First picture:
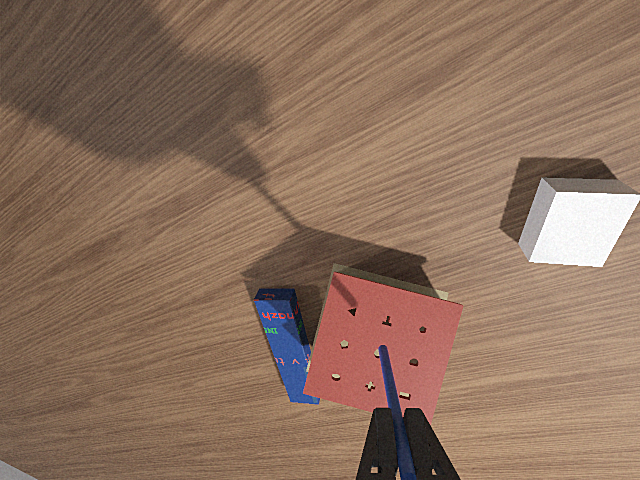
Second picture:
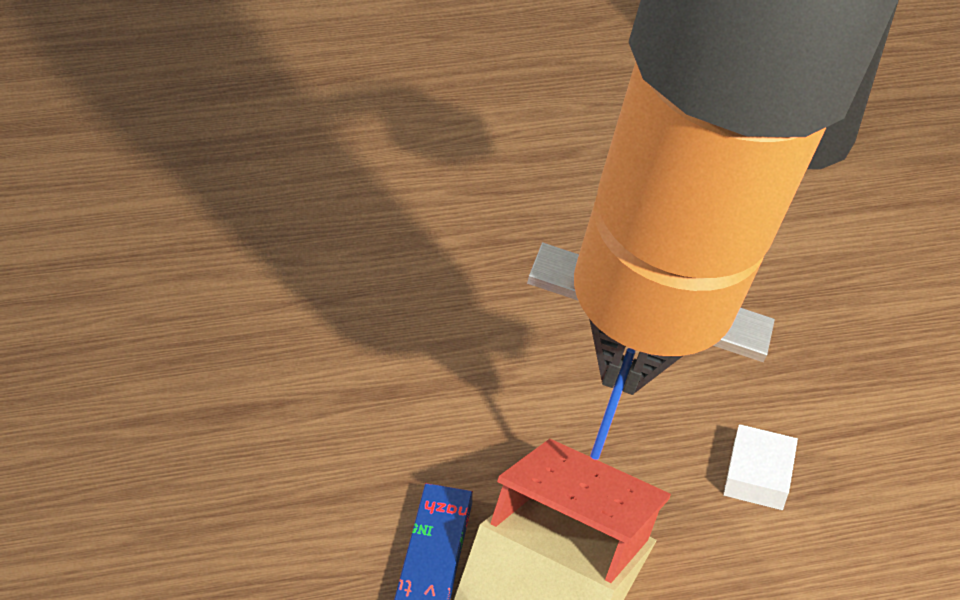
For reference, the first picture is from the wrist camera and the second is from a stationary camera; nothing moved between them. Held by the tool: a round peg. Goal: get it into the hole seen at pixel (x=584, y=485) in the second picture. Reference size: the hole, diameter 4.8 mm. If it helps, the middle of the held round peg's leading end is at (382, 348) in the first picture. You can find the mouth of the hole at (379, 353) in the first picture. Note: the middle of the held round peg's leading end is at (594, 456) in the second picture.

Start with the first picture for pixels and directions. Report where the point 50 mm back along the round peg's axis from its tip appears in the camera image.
(402, 447)
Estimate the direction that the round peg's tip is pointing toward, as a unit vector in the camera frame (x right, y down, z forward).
[0.05, -0.23, 0.97]
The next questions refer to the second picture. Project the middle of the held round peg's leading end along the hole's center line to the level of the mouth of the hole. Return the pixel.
(586, 479)
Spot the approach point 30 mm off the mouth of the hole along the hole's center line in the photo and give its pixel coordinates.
(604, 428)
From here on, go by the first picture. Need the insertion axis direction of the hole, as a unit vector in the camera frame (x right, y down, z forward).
[0.04, -0.04, 1.00]
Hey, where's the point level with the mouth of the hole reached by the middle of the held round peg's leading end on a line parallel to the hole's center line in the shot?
(379, 339)
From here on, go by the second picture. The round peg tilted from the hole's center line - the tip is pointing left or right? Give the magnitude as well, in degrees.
0°
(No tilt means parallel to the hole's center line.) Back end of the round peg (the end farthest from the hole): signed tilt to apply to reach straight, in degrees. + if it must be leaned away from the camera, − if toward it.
12°
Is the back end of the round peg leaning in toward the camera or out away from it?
toward
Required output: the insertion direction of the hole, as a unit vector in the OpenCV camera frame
[-0.28, 0.91, 0.30]
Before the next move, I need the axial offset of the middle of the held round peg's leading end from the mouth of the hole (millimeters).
12 mm
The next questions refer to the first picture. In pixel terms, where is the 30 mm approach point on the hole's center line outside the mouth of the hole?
(387, 384)
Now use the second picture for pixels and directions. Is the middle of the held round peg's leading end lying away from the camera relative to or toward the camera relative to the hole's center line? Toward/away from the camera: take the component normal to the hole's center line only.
away
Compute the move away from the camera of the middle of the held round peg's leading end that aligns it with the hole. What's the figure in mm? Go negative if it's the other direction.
-7
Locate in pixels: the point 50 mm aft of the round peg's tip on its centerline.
(625, 368)
